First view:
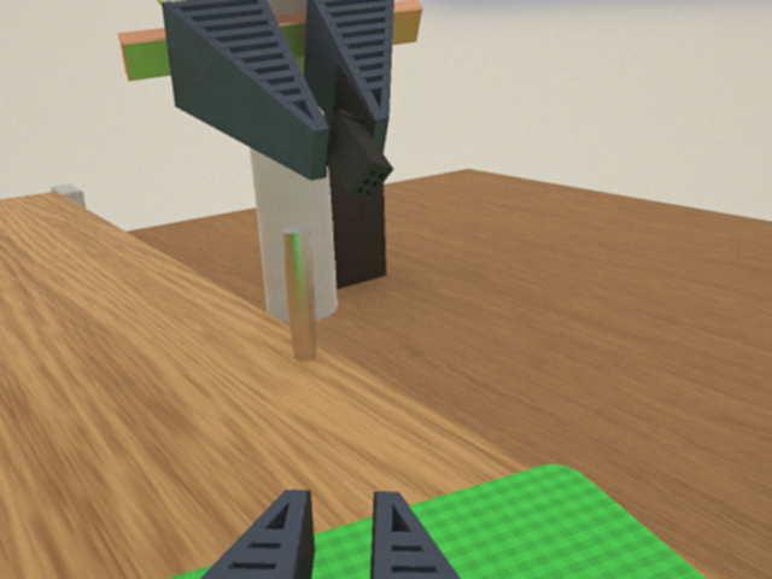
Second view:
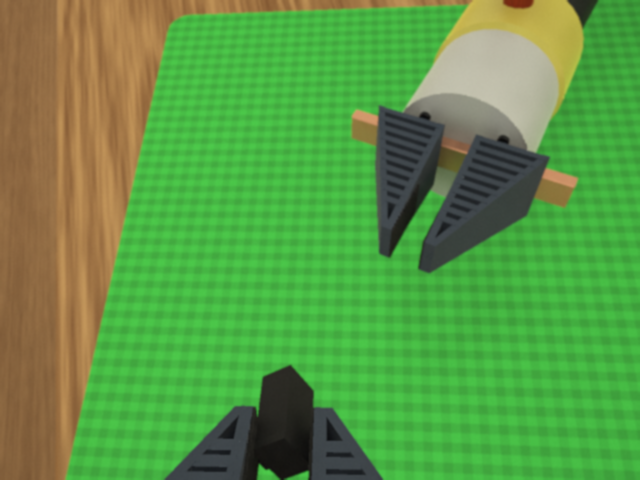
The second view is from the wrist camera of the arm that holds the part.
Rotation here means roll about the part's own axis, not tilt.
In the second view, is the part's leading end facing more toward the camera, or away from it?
Away
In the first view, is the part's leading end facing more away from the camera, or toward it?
Toward
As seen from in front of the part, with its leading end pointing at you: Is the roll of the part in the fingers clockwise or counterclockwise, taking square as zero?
Clockwise
